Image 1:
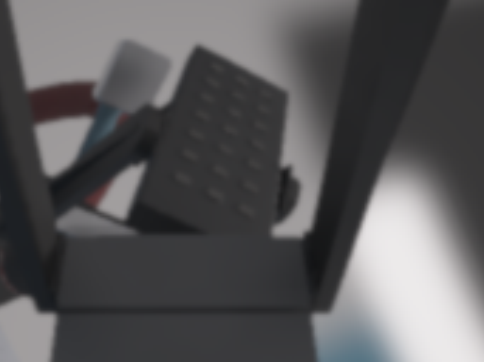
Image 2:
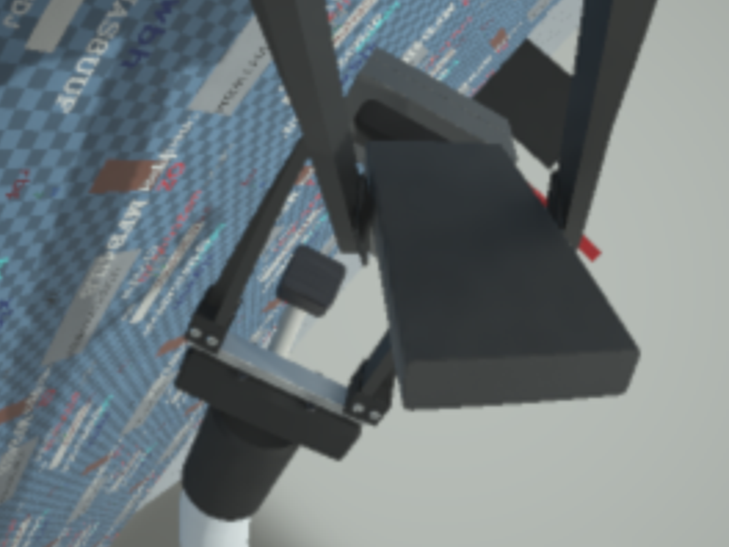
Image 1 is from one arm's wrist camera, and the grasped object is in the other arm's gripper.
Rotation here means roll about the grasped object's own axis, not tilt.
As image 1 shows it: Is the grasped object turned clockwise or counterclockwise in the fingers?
Counterclockwise

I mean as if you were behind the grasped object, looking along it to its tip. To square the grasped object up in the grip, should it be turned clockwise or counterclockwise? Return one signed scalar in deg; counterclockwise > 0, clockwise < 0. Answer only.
7

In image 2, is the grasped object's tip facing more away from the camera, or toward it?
Away
